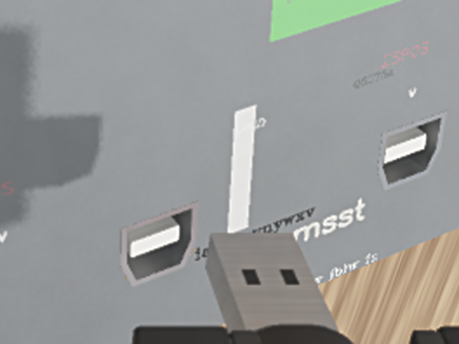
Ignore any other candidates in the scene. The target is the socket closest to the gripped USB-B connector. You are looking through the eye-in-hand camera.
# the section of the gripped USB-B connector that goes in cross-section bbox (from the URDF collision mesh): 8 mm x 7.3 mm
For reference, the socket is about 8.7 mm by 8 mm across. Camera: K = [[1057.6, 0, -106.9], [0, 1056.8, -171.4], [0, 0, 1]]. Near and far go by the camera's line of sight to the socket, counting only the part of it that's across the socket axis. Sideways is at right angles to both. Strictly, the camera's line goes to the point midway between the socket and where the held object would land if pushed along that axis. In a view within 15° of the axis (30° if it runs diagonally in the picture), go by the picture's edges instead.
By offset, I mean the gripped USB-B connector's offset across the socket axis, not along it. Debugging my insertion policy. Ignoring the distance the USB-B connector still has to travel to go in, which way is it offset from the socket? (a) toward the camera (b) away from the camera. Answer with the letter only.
a

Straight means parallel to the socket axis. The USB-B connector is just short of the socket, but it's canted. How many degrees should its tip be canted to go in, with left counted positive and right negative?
+17°

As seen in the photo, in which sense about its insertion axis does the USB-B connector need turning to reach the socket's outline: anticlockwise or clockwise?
anticlockwise

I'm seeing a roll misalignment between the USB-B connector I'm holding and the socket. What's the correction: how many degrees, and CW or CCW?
4° CCW
